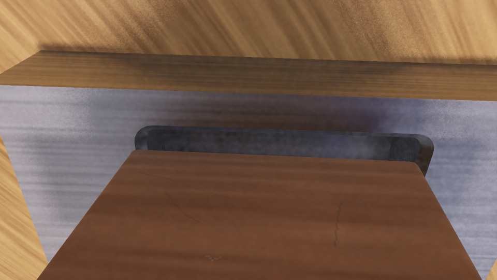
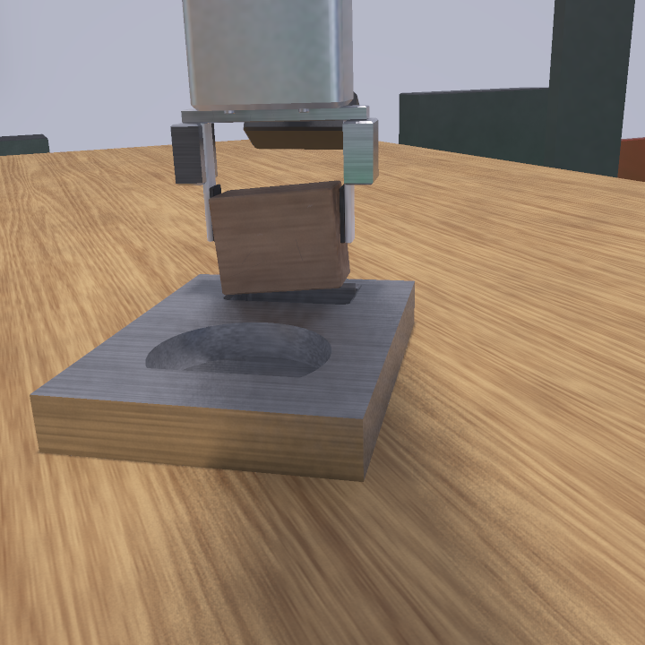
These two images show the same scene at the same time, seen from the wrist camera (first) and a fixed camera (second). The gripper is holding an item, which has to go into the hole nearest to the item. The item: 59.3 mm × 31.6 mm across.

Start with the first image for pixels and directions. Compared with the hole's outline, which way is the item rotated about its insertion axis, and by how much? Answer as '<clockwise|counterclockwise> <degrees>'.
counterclockwise 2

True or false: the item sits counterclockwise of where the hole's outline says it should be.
True.

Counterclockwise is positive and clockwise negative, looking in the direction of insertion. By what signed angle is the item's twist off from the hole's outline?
+2°

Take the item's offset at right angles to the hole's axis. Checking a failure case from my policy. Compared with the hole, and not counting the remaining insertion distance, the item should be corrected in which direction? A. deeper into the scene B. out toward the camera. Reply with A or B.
B

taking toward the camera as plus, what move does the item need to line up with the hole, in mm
+0.8 mm

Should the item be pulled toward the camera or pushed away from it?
pulled

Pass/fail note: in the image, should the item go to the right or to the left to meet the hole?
To the right

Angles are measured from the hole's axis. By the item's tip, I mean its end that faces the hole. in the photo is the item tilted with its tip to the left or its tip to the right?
right

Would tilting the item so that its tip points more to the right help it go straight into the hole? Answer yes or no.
no

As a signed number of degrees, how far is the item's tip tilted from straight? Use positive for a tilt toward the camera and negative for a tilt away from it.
-2°

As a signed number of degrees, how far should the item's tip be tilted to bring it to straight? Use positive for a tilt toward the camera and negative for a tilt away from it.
+2°

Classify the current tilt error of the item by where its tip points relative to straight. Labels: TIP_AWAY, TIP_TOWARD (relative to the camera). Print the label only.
TIP_AWAY
